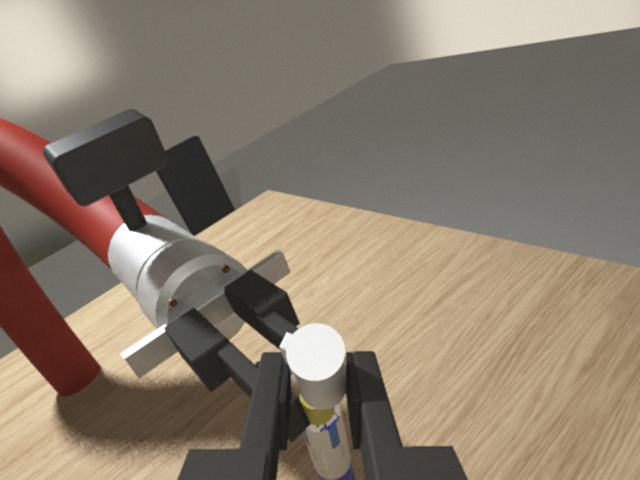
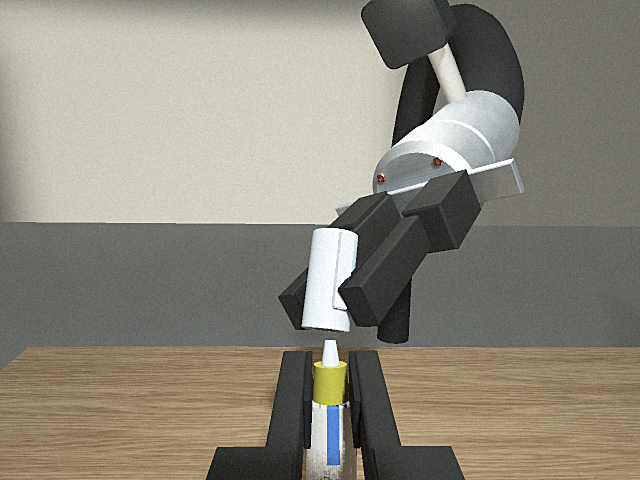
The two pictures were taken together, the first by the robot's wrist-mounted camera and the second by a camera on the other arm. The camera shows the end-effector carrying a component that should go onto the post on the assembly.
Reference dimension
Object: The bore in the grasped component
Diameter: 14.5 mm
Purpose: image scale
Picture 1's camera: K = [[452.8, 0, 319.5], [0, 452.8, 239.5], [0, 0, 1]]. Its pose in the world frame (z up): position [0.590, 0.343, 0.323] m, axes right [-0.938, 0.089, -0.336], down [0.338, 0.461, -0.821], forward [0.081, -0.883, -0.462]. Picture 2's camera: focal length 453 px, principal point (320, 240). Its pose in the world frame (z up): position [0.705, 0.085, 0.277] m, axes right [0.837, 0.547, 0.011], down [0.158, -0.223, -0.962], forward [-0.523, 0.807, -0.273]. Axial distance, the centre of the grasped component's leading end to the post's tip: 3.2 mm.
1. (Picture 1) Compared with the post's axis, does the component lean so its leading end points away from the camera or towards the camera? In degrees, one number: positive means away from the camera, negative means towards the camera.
14
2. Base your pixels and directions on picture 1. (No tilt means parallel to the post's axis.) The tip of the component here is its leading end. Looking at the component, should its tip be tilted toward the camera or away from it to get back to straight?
toward
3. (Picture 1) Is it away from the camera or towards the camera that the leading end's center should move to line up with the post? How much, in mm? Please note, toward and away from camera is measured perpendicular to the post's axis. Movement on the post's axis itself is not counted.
3.6 mm away
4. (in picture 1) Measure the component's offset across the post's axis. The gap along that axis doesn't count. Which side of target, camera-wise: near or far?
Near.
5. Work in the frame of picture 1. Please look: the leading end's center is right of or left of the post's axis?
right
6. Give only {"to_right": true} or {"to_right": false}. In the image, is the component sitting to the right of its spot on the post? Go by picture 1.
{"to_right": true}
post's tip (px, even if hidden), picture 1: (311, 383)
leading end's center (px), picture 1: (322, 384)
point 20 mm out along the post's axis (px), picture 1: (304, 355)
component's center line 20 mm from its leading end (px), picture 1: (319, 368)
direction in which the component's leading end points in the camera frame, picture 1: [0.07, 0.55, 0.84]
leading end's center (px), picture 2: (325, 329)
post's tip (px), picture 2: (330, 341)
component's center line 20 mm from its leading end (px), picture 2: (330, 278)
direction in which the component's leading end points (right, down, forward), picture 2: [-0.11, 0.96, -0.25]
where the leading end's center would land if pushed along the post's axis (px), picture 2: (325, 338)
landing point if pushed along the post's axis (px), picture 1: (323, 389)
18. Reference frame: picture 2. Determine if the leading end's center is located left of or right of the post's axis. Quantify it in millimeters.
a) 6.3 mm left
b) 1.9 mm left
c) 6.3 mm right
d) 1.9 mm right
b
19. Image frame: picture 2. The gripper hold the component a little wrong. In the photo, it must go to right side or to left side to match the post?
Right side
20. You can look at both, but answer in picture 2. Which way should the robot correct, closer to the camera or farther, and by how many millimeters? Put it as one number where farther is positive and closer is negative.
-5.1 mm
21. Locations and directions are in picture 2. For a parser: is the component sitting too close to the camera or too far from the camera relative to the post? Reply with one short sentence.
It is too far from the camera.
